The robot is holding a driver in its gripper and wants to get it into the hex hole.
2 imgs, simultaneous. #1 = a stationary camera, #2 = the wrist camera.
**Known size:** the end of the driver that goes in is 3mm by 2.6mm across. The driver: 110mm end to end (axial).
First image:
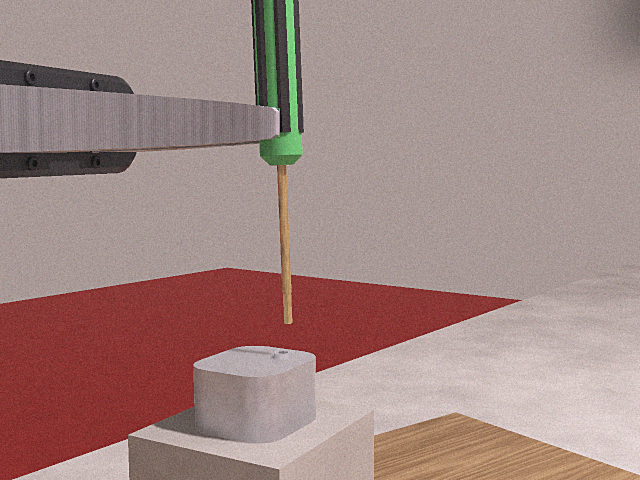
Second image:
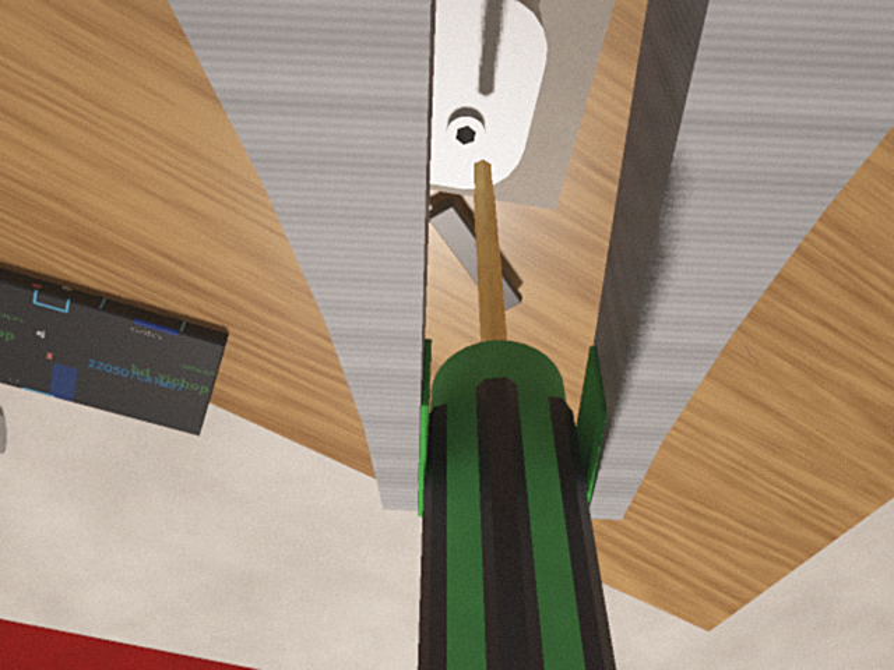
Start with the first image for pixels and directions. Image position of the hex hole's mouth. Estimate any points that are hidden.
x=283, y=352
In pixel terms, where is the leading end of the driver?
x=288, y=323
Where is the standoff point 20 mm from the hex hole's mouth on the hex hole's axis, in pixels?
x=282, y=291
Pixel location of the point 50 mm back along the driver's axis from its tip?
x=281, y=169
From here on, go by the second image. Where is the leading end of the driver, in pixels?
x=482, y=167
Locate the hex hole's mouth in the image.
x=465, y=135
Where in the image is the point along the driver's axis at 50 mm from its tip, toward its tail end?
x=495, y=368
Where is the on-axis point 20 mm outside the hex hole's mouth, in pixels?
x=466, y=197
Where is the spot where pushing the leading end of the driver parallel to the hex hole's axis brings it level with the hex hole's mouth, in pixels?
x=481, y=140
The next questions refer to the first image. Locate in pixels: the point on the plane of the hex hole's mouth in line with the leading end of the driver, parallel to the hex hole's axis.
x=288, y=350
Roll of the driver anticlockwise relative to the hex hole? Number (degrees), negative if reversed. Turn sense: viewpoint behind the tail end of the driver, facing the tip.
8
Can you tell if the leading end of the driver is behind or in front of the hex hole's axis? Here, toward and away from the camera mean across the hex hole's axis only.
Behind
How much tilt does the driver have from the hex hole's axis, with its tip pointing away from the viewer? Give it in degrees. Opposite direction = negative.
-1
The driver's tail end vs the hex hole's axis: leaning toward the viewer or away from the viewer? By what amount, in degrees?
Away, 1°
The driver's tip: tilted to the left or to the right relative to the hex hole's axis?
Right
